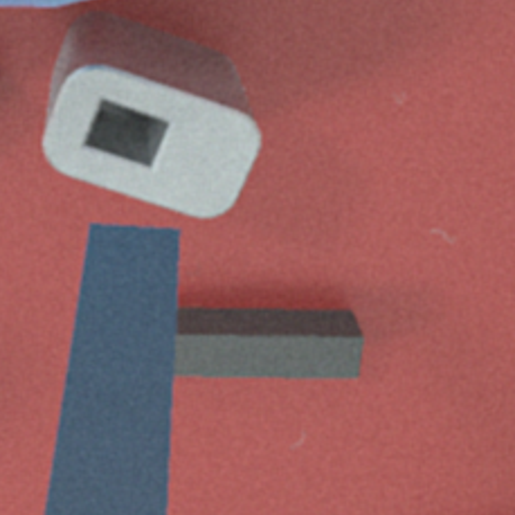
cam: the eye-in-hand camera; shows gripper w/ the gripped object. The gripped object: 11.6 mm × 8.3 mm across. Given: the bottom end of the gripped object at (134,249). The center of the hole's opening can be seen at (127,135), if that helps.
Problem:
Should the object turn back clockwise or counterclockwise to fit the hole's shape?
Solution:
clockwise
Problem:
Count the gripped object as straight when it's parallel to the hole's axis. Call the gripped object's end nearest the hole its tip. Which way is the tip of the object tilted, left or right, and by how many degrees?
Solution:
Right, 6 degrees
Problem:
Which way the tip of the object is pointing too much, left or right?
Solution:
It points too much to the right.
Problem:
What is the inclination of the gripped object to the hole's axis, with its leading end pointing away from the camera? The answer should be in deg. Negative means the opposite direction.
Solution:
-13
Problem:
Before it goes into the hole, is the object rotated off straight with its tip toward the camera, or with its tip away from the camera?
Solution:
It's rotated with its tip toward the camera.
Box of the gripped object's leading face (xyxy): [89, 222, 180, 276]
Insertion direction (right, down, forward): [0.00, -0.39, 0.92]
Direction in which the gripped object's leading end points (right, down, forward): [0.09, -0.59, 0.80]
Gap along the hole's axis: 38.0 mm
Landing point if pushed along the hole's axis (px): (127,135)
